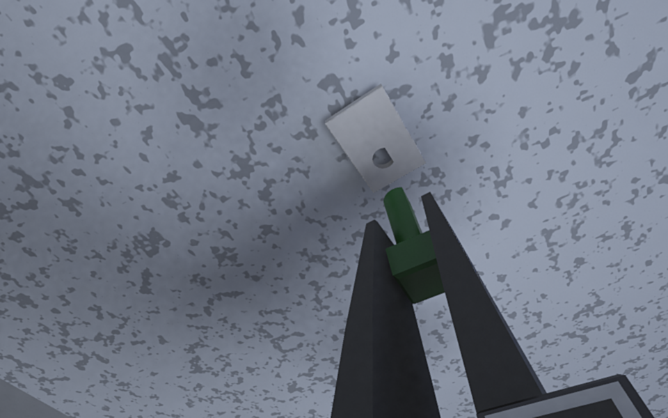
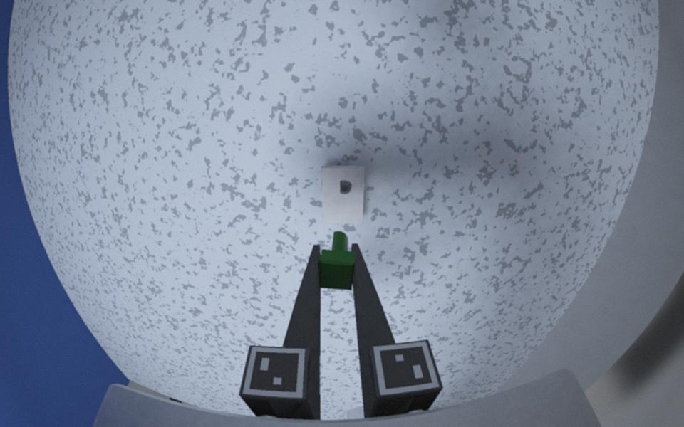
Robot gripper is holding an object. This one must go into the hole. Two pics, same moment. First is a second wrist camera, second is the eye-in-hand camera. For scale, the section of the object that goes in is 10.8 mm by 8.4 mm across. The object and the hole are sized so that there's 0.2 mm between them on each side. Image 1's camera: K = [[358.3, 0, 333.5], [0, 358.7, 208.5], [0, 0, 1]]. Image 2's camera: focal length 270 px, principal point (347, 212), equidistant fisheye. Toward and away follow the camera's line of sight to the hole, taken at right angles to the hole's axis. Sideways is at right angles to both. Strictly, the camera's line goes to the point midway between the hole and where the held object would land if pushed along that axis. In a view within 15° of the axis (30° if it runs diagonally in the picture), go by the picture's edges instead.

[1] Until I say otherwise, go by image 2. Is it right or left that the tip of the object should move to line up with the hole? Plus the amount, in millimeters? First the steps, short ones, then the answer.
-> Tip at (338, 239), hole at (344, 187)
Gap along the axis ≈ 54.7 mm
Pushed straight in, it lands at (341, 199)
Its miss has a component of 2.3 px left
Scale that way ≈ 1.37 px/mm
Offset = 2.3 / 1.37 = 1.7 mm
Final answer: Right, 1.7 mm
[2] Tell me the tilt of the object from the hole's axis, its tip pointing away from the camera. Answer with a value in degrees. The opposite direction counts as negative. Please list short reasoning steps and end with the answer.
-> If it were straight, the object would be seen about 33° from end-on
It's seen about 26° from end-on
Its rear end leans 33 - 26 = 7° towards the camera, so its tip points away from the camera
Final answer: +7
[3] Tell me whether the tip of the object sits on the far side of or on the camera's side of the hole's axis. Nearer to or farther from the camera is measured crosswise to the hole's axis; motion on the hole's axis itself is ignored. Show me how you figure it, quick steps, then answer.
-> Image 2: tip at (338, 239), hole at (344, 187)
Image 1: tip at (398, 199), hole at (383, 158)
Let g be the gap along the axis, d the offset away from image 2's camera, and s the offset to the right in image 2
s ≈ -1.7 mm
In image 2 it looks 29.5 mm out along the axis: 0.37 g + 0.93 d + 0.01 s = 29.5
In image 1 it looks 15.4 mm out along the axis: 0.45 g - 0.89 d + 0.13 s = 15.4
Solving: g = 54.6 mm, d = 10.0 mm
Final answer: Far side
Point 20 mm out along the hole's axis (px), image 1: (390, 177)
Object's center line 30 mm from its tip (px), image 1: (421, 262)
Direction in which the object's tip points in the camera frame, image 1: [-0.08, -0.63, 0.77]
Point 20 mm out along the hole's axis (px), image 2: (343, 198)
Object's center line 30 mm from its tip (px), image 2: (336, 267)
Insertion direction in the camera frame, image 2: [0.01, -0.46, 0.89]
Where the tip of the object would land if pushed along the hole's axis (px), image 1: (377, 140)
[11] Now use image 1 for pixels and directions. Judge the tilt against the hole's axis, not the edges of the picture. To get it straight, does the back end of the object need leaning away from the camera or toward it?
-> Toward the camera
